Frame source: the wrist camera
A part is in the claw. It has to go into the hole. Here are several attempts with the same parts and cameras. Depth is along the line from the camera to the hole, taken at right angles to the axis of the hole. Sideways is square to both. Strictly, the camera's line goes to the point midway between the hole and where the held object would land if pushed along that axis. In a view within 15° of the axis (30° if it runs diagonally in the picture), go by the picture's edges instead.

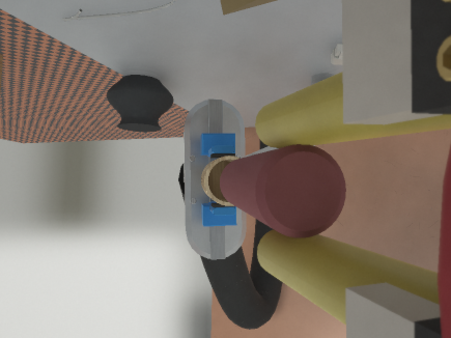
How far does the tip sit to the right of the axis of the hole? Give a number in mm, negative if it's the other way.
0
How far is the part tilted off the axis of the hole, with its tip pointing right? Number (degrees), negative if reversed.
+0.1
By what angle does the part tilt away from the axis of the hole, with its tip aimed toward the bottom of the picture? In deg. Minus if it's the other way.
0.0

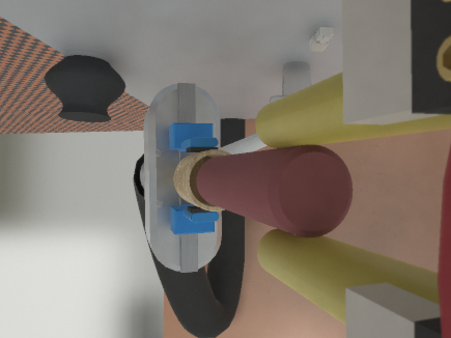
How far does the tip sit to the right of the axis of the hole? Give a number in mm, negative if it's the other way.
0
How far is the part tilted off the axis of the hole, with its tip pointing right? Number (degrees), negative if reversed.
0.0
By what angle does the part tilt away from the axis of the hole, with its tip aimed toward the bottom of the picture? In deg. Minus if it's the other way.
0.0

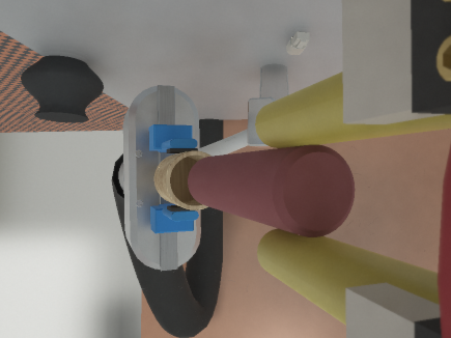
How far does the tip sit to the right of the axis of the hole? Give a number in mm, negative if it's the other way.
+3
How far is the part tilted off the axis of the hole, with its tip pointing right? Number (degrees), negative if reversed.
0.0
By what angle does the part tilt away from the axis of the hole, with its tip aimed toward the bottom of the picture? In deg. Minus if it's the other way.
0.0

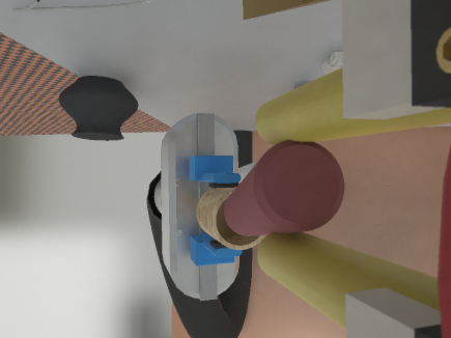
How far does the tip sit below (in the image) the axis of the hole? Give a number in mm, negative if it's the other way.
-5
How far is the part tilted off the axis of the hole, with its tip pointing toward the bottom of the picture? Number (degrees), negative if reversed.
+5.3
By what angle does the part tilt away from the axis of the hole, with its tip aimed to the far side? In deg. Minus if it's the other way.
+11.6

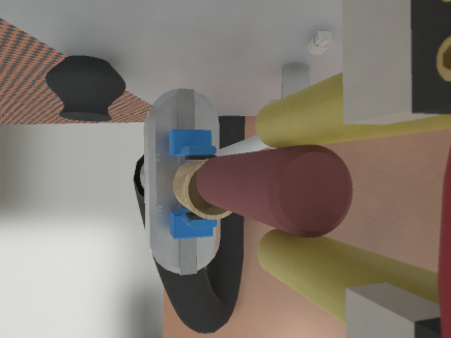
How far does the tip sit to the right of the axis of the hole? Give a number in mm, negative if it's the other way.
0
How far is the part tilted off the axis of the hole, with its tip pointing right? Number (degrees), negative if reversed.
0.0
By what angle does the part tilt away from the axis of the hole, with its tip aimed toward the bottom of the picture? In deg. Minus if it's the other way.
+1.1

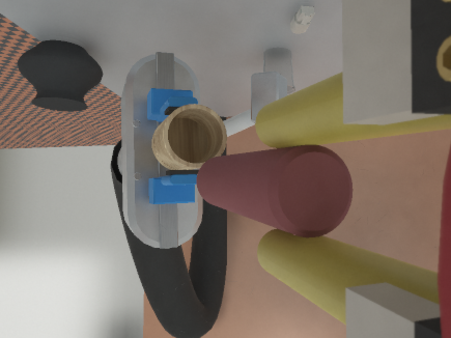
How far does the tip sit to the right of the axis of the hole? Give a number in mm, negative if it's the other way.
+11
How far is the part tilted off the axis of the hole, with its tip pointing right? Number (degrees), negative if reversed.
+2.3
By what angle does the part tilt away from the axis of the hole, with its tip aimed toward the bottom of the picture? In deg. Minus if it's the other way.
-2.2

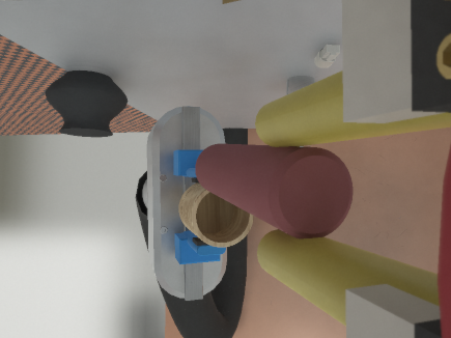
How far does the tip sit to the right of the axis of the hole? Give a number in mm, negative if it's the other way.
-2
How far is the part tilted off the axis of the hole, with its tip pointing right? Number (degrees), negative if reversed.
-0.4
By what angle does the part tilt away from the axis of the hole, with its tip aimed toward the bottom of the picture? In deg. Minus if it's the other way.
-3.7

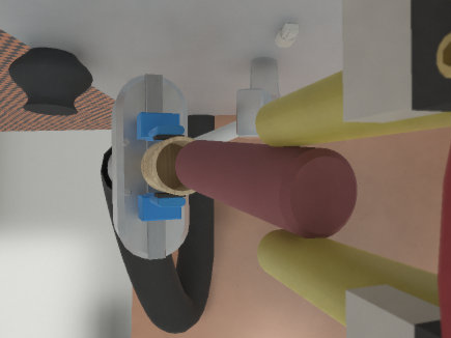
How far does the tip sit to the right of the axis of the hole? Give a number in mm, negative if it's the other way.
+3
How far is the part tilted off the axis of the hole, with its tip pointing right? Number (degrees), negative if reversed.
-3.2
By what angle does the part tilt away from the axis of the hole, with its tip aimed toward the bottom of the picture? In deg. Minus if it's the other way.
-4.7
